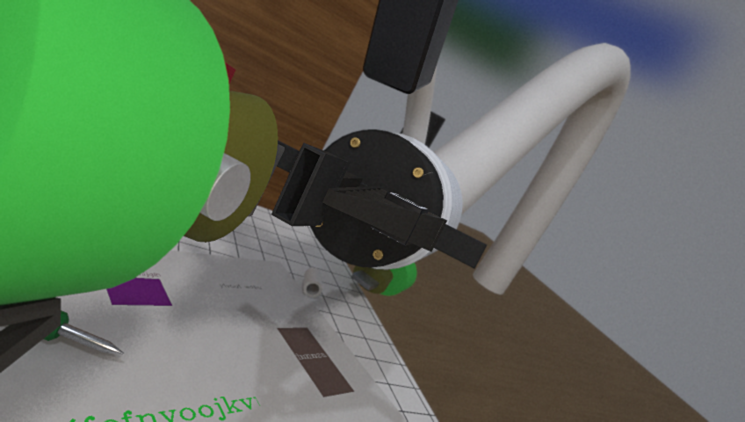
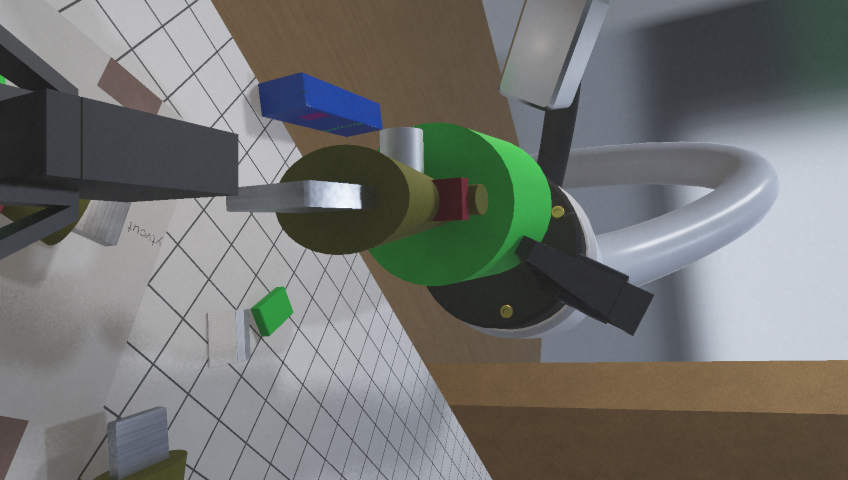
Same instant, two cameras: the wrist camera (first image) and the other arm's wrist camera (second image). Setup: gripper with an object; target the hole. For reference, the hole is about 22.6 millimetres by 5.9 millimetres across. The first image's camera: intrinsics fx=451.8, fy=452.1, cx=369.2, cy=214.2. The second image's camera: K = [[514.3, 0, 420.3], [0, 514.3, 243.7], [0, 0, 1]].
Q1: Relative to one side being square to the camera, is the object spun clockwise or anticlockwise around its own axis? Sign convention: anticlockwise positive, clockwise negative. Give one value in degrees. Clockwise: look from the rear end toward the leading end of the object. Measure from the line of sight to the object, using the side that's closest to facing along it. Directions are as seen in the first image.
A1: -12

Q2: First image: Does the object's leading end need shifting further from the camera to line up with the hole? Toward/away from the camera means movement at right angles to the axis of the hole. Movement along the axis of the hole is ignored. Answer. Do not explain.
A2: No

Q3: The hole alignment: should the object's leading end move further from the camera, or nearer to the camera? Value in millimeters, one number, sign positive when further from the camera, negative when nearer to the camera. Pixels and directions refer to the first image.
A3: -2.5

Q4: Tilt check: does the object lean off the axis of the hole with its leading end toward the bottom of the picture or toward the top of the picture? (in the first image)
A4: Down

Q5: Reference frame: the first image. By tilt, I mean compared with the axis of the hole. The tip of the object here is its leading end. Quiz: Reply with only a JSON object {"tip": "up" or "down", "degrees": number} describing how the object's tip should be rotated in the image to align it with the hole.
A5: {"tip": "up", "degrees": 3}

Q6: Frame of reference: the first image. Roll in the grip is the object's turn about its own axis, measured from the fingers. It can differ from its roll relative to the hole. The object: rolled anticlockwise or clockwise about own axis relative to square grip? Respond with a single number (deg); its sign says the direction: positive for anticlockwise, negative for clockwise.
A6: -26

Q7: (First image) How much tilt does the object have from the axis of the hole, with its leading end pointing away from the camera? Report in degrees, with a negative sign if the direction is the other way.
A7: 3

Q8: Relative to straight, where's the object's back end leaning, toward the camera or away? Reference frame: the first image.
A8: It's leaning toward the camera.
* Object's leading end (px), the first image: (262, 178)
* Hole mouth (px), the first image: (297, 184)
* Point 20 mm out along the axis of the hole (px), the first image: (265, 179)
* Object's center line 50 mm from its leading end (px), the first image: (128, 142)
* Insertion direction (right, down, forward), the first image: [0.28, 0.01, 0.96]
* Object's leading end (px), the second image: (262, 196)
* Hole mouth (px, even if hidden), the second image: (180, 171)
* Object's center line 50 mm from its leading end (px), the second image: (413, 204)
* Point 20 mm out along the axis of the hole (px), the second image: (277, 184)
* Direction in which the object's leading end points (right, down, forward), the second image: [-0.53, 0.04, -0.85]
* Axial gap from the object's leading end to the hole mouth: 17.2 mm
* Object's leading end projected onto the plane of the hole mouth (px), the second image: (176, 187)
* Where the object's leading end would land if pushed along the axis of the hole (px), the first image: (290, 183)

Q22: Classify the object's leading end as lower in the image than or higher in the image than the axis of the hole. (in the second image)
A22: Lower

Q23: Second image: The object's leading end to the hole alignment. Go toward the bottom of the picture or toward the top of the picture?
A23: Up
